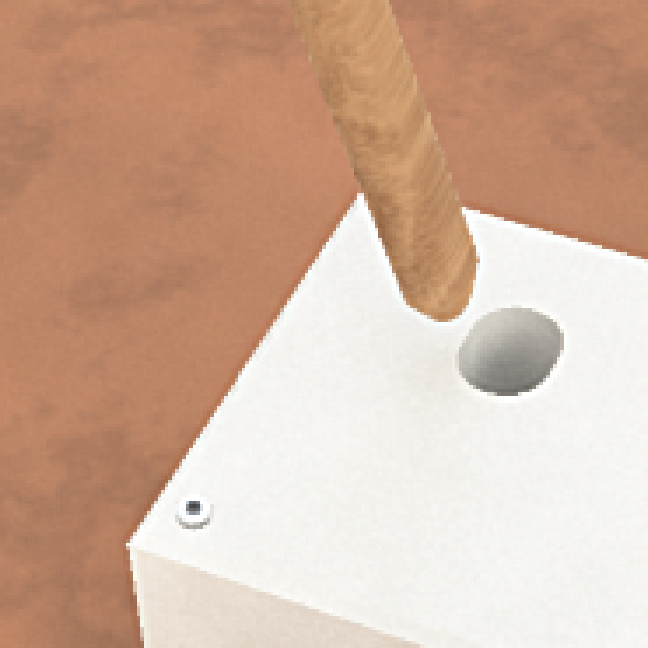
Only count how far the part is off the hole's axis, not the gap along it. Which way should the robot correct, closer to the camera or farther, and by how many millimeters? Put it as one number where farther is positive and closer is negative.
-2.6 mm
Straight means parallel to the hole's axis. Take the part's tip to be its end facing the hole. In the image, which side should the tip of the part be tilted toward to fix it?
Left
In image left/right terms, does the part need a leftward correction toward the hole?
No
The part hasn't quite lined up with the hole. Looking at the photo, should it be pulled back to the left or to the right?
It should be pulled back to the right.
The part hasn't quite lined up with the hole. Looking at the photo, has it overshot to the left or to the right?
It has overshot to the left.
